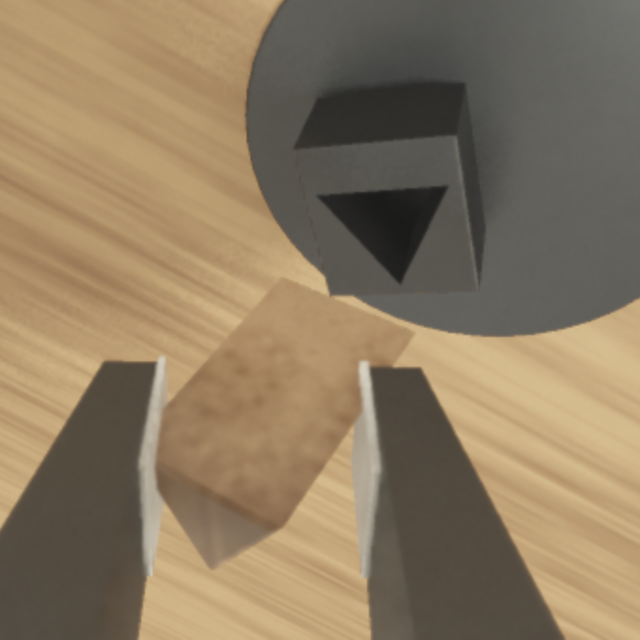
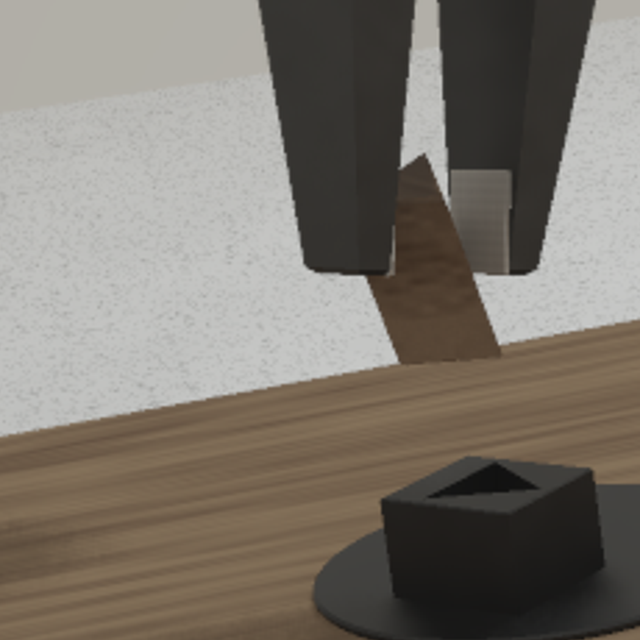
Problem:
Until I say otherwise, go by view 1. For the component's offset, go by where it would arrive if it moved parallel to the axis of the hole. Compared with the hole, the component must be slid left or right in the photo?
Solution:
Right
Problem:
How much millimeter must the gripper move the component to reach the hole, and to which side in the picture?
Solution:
1.6 mm to the right
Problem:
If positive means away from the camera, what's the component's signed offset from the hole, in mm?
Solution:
+0.9 mm
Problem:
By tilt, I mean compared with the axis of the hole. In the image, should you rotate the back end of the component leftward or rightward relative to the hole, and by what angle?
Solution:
Rightward, 17°
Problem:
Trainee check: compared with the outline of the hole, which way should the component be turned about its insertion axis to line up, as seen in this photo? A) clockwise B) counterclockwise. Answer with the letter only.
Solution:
B
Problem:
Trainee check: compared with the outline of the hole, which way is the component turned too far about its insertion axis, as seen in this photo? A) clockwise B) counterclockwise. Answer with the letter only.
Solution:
A
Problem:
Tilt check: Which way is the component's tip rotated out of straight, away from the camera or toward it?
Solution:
The tip is rotated 8° toward the camera.
